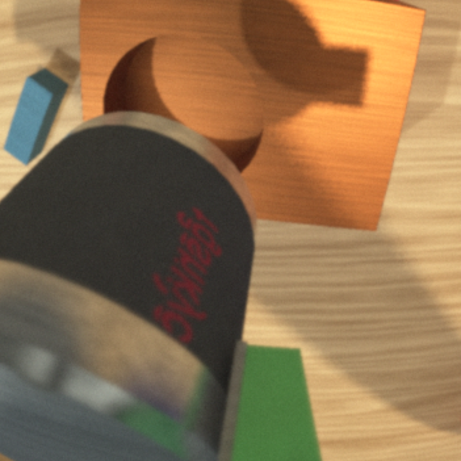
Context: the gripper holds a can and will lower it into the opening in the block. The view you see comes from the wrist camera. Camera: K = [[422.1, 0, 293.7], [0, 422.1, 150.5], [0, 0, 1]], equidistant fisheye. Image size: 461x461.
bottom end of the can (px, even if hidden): (148, 210)
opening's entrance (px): (179, 118)
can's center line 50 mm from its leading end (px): (45, 442)
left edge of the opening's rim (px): (104, 119)
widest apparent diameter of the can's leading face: 198 px
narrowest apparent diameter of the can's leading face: 151 px
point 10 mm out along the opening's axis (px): (170, 130)
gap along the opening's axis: 50 mm
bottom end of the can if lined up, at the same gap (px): (116, 205)
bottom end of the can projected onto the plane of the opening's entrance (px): (201, 121)
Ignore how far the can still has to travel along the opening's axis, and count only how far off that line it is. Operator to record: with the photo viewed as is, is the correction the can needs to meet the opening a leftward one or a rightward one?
Leftward
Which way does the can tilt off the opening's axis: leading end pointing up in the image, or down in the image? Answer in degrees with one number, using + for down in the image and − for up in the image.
-2.9
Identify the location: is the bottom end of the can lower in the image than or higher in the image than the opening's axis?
lower
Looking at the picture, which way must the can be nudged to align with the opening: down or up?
Up
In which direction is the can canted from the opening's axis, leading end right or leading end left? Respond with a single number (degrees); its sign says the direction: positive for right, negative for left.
0.0
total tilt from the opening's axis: 2.9°
